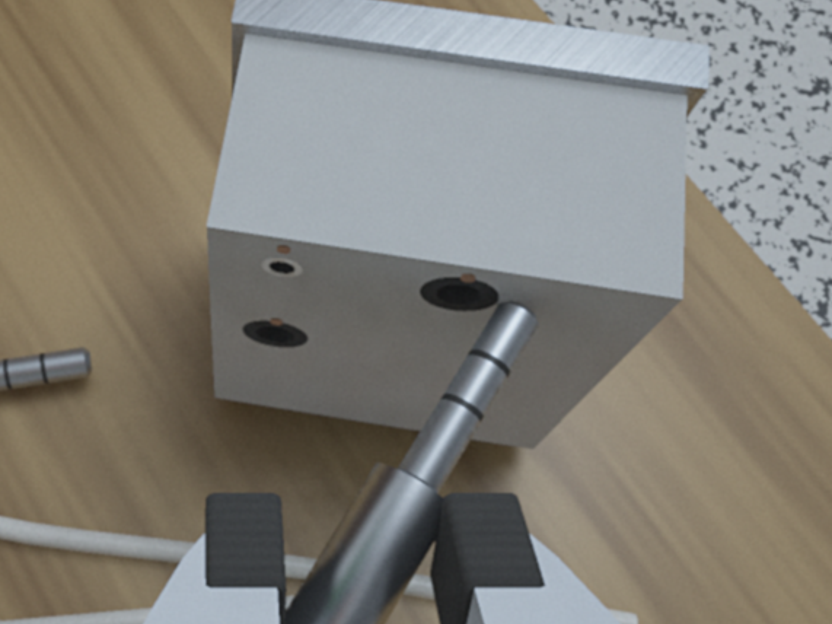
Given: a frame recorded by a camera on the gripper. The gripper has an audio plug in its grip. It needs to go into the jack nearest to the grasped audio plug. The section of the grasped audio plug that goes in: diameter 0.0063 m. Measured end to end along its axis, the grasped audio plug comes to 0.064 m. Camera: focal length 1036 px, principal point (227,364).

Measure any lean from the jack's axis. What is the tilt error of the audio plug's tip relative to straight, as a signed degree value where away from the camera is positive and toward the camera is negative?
-2°

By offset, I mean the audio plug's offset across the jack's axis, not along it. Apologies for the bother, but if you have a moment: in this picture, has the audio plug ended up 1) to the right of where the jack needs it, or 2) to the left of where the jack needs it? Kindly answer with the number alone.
1

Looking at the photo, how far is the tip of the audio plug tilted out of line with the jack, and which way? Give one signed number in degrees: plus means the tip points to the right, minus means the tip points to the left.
24°
